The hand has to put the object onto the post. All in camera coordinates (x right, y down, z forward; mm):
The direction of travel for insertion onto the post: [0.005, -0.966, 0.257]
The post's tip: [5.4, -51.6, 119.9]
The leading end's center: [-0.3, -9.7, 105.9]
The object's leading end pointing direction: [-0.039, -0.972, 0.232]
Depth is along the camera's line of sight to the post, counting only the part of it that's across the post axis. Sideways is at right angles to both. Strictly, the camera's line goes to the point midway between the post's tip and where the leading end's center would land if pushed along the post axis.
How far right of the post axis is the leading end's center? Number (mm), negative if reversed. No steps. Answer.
-5.4
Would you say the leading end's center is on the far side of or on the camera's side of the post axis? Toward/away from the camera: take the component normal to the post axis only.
Camera's side
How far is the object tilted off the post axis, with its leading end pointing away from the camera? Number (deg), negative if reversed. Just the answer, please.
-2
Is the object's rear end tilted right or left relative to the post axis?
Right
